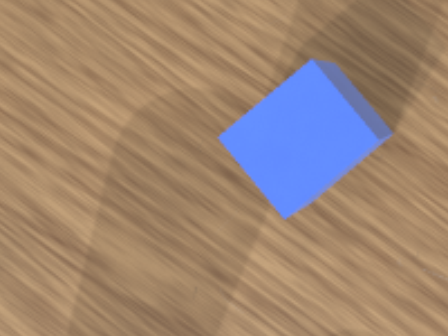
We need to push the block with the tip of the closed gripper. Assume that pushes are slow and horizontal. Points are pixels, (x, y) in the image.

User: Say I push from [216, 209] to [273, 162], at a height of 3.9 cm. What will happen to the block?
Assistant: It slides along with almost no turn.

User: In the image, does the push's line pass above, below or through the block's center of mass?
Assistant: Through it

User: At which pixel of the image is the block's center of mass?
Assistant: [311, 135]

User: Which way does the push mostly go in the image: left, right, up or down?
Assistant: right
